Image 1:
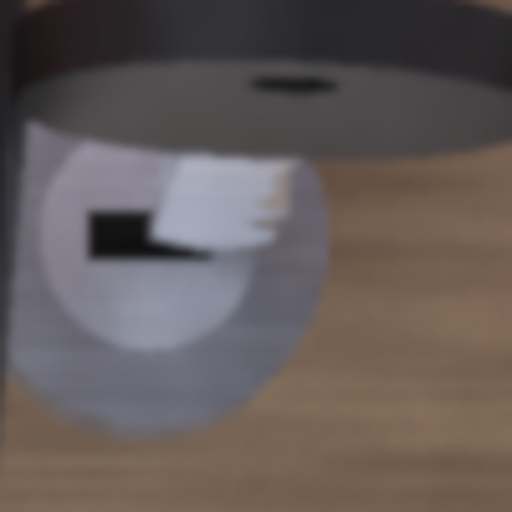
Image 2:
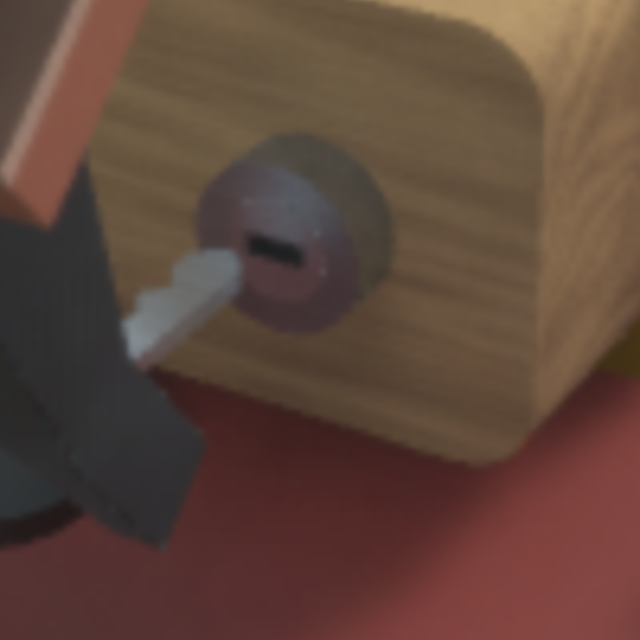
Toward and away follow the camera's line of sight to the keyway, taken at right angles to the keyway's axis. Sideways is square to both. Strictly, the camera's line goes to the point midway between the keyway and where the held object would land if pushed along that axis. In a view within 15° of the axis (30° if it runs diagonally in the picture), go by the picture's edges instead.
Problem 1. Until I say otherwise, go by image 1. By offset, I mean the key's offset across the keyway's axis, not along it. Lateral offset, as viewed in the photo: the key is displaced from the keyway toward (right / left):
Right
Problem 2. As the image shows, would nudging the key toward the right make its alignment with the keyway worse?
Yes
